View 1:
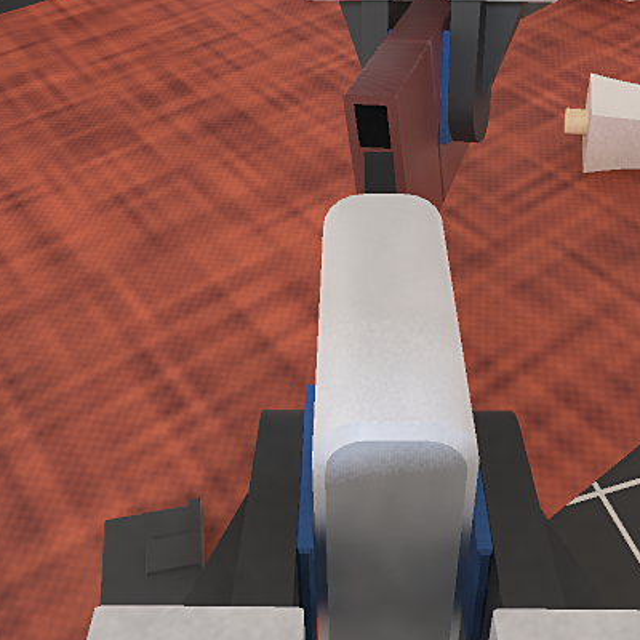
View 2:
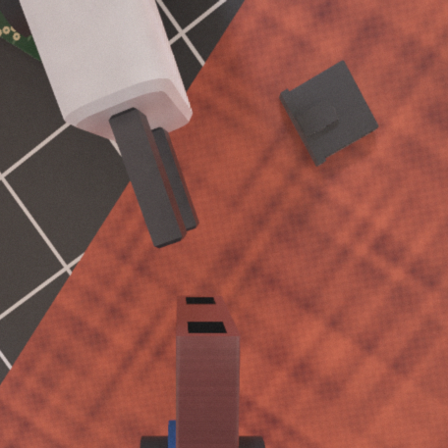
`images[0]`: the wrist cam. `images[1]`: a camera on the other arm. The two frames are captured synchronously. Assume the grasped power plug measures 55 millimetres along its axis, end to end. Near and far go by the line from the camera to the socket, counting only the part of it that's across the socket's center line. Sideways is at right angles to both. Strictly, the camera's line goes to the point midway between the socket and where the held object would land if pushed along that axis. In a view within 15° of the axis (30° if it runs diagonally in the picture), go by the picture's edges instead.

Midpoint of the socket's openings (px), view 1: (380, 186)
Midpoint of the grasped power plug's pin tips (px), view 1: (377, 232)
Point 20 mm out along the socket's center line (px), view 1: (337, 261)
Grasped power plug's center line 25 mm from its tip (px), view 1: (382, 350)
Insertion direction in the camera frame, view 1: [0.35, -0.53, 0.77]
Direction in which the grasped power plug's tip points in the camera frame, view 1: [0.02, -0.53, 0.85]
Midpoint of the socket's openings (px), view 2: (202, 312)
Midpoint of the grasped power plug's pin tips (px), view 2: (181, 235)
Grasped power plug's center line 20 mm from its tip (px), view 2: (137, 111)
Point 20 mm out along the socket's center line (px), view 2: (203, 186)
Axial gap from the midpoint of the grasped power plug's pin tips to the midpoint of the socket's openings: 12.4 mm
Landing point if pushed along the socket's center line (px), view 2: (181, 312)
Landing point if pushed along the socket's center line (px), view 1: (400, 187)

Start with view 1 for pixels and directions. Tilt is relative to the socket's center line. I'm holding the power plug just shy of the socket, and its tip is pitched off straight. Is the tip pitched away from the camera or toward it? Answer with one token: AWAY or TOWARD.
AWAY

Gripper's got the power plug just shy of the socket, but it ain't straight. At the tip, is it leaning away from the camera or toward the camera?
Away

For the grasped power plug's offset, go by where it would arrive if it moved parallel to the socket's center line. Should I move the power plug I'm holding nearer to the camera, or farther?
I should move it farther.

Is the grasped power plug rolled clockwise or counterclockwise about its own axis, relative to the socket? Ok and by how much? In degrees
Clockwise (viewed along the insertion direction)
7° clockwise

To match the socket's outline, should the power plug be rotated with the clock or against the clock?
against

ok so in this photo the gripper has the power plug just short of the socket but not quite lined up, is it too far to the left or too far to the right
too far to the right

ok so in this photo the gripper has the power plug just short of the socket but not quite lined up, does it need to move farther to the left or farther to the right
farther to the left

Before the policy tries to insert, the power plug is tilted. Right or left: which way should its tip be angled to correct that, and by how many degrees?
Right, 17 degrees

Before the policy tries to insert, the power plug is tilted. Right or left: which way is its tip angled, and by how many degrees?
Left, 17 degrees

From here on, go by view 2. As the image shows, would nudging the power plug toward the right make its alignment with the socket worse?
No

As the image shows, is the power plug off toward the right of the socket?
No
